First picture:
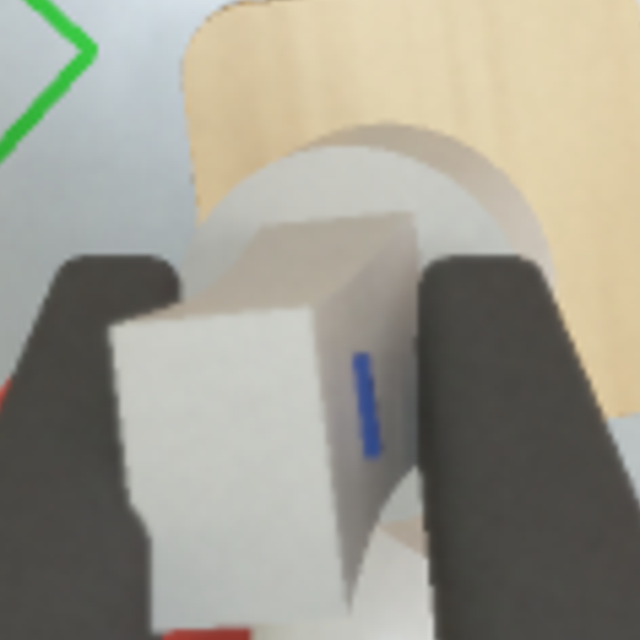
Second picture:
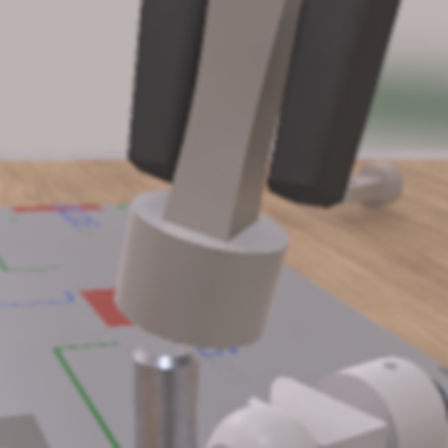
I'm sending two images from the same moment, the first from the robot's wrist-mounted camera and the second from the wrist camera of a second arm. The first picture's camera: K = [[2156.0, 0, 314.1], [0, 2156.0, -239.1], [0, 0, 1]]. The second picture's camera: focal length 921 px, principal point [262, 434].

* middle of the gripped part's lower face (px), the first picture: [389, 291]
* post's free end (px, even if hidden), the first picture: [445, 283]
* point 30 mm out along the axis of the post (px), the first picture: [485, 386]
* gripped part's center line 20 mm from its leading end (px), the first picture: [327, 359]
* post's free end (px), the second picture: [166, 347]
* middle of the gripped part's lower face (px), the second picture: [190, 314]
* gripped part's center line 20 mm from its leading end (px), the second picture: [223, 169]
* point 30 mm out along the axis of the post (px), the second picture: [170, 123]
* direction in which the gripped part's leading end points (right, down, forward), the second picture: [-0.25, 0.84, 0.49]
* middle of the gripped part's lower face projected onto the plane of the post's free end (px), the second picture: [189, 354]
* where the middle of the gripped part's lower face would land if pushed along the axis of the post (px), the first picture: [385, 275]

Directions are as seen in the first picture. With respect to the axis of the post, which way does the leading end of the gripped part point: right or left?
right

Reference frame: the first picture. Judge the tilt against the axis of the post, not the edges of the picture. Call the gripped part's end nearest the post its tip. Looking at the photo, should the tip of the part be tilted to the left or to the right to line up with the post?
To the left.
